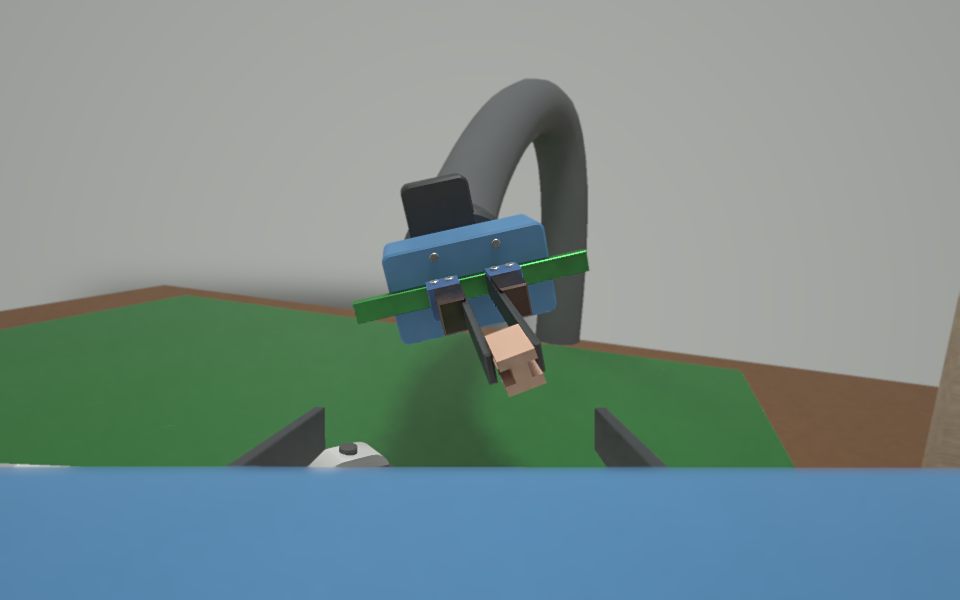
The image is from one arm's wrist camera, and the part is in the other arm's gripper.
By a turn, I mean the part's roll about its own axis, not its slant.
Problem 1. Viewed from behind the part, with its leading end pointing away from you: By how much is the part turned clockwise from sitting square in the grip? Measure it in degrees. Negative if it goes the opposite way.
+8
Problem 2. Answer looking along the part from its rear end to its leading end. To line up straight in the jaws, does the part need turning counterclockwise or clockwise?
counterclockwise
